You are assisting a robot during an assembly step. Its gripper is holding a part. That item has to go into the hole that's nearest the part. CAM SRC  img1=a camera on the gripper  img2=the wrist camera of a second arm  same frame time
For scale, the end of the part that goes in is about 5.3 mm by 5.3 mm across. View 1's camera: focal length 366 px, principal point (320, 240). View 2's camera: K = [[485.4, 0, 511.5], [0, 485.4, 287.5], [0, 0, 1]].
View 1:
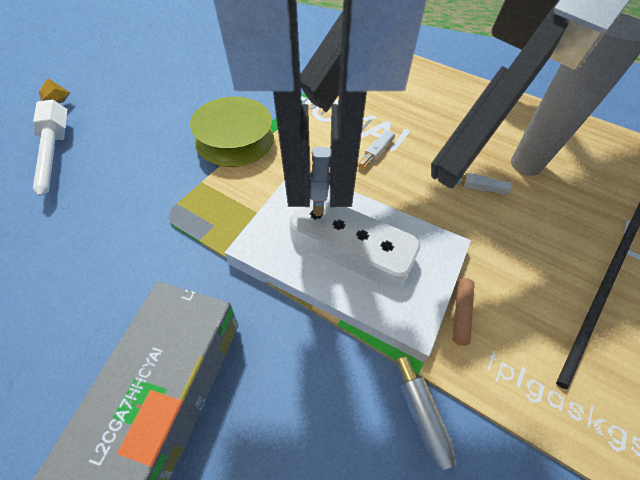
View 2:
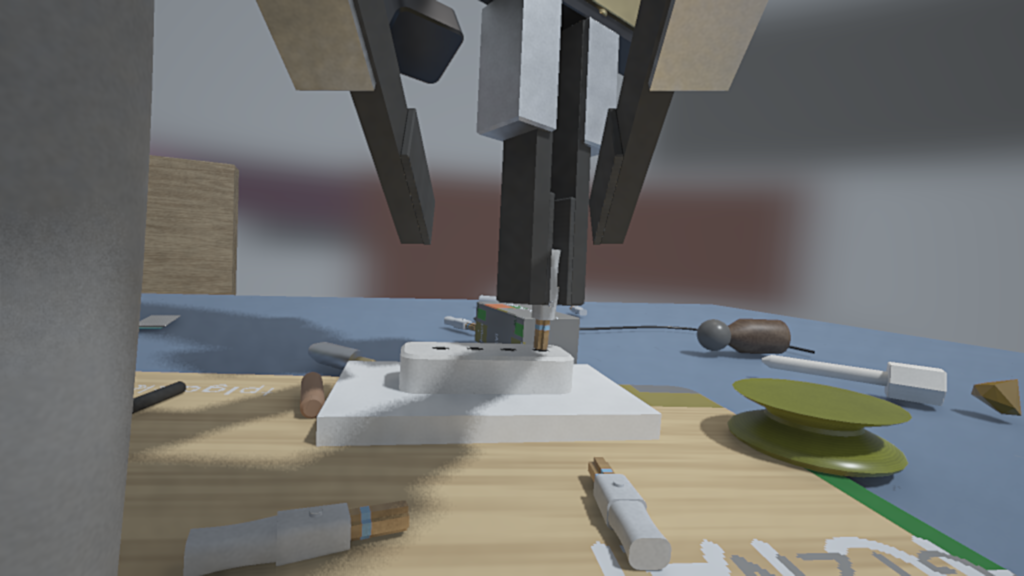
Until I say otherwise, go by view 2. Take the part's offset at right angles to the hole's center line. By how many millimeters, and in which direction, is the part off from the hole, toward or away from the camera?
1.2 mm toward the camera
